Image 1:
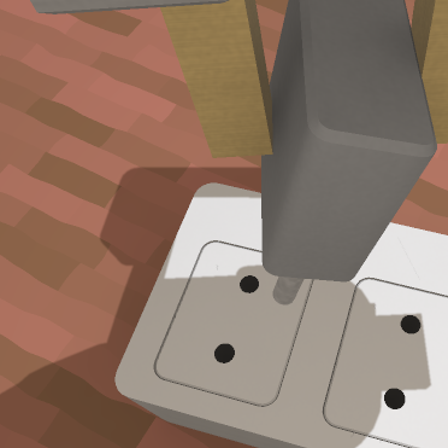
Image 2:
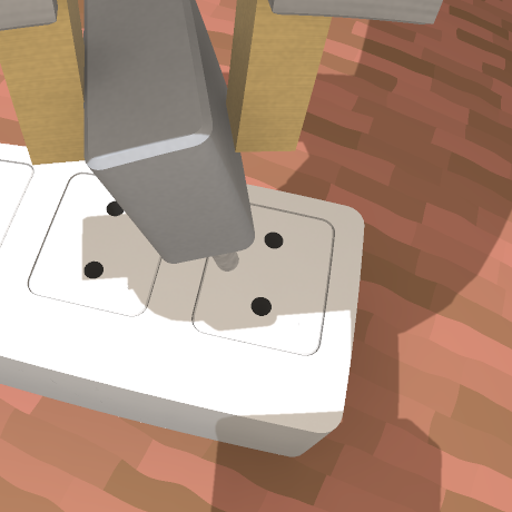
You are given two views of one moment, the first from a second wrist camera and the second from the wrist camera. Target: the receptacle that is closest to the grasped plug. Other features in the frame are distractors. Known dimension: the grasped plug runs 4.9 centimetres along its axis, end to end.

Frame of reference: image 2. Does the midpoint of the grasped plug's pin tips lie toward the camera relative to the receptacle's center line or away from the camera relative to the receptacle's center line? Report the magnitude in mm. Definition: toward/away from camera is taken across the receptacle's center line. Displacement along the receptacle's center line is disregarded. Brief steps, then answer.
Image 2: leading end at (222, 218), receptacle at (267, 272)
Image 1: leading end at (282, 254), receptacle at (237, 317)
Let g be the gap along the axis, d the offset away from image 2's camera, and s the offset to the right in image 2
s ≈ -12.2 mm
In image 2 it looks 7.7 mm out along the axis: 0.49 g + 0.87 d + 0.08 s = 7.7
In image 1 it looks 8.0 mm out along the axis: 0.39 g - 0.7 d + 0.6 s = 8.0
Solving: g = 28.4 mm, d = -6.0 mm
Final answer: 6.0 mm toward

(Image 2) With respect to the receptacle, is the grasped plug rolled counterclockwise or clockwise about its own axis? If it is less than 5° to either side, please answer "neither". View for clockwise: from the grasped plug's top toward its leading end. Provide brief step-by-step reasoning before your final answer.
Across its leading end, its midline runs from (211, 220) to (232, 216)
Matched to the receptacle, that would run from (212, 217) to (232, 219)
So it's rolled about 18° counterclockwise
Final answer: Counterclockwise

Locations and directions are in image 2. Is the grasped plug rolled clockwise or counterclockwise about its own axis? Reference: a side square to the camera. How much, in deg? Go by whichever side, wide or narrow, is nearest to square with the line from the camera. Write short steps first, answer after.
Across its leading end, its midline runs from (211, 220) to (232, 216)
Square to the camera, that would run from (212, 222) to (231, 213)
So it's rolled about 15° clockwise
Final answer: 15° clockwise

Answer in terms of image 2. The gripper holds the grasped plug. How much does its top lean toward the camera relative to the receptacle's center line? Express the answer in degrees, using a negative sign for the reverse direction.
10
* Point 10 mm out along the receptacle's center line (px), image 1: (230, 302)
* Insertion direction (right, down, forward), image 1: [0.01, 0.40, 0.91]
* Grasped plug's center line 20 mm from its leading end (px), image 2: (196, 164)
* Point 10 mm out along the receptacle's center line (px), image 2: (273, 251)
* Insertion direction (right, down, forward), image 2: [0.06, 0.42, 0.90]
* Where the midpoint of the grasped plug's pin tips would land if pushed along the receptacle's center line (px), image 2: (214, 283)
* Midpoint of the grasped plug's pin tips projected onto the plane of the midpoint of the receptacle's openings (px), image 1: (291, 307)

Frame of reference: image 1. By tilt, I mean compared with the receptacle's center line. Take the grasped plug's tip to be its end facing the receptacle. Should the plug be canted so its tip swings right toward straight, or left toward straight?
Right
